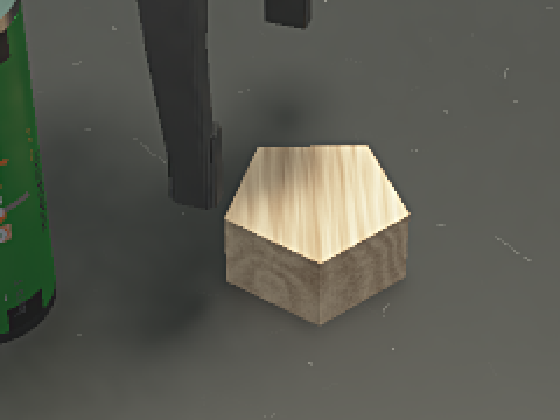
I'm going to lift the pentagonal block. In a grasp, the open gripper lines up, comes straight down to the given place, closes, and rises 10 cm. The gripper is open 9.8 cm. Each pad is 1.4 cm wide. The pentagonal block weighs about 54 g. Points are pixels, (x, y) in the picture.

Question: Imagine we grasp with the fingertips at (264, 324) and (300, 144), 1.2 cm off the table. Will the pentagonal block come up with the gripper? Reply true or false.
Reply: true
